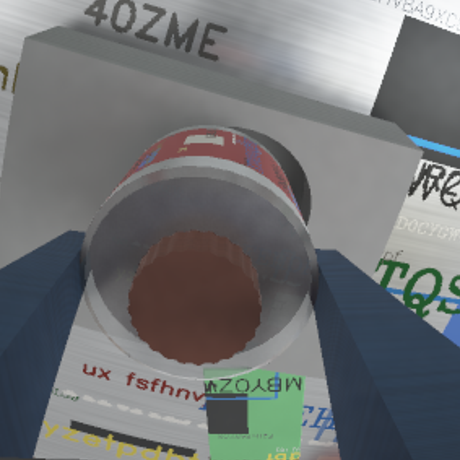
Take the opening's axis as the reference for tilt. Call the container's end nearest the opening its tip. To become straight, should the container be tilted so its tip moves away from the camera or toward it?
It should be tilted so its tip moves toward the camera.
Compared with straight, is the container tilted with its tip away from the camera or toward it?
It's tilted with its tip away from the camera.
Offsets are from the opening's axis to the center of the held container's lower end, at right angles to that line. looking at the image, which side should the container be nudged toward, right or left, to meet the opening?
right
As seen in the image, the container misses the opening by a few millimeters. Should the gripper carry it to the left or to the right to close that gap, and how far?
To the right, 7 mm
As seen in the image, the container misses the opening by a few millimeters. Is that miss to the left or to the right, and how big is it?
To the left, 7 mm
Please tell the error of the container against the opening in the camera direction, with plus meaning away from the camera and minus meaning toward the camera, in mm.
-1 mm
